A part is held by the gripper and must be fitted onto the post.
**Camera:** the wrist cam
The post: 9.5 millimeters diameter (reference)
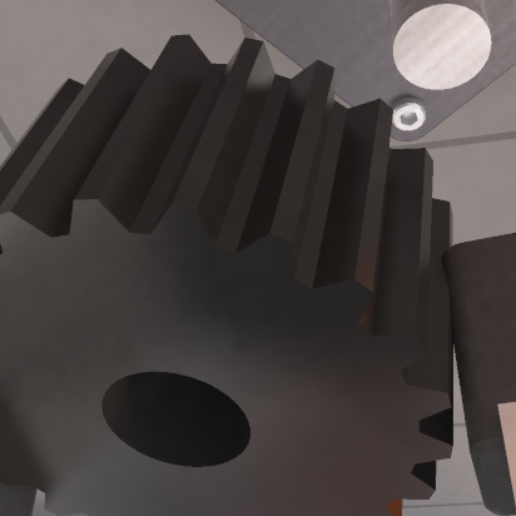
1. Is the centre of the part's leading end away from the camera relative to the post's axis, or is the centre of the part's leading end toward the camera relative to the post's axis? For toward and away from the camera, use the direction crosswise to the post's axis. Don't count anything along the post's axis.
away
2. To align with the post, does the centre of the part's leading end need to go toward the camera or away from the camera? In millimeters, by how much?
toward, 3 mm
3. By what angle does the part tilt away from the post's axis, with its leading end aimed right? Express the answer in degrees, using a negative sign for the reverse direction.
5.4
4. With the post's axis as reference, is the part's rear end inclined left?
yes
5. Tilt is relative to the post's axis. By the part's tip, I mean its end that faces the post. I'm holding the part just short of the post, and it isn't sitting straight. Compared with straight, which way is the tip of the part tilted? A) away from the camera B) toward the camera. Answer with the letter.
A
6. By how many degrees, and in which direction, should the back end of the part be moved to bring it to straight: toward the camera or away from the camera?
6.7°, away from the camera
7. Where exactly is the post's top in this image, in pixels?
[441, 48]
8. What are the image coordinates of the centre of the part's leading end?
[234, 240]
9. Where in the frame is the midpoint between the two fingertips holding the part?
[225, 330]
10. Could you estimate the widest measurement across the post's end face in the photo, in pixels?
99 px
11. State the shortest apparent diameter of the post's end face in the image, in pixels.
84 px
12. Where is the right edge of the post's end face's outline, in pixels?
[490, 48]
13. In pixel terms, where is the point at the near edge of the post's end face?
[446, 3]
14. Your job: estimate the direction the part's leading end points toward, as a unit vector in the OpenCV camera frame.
[0.13, -0.68, 0.72]
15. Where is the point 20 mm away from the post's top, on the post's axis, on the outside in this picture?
[459, 186]
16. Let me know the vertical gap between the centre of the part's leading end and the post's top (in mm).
24 mm
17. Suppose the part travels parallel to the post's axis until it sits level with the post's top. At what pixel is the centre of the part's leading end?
[257, 74]
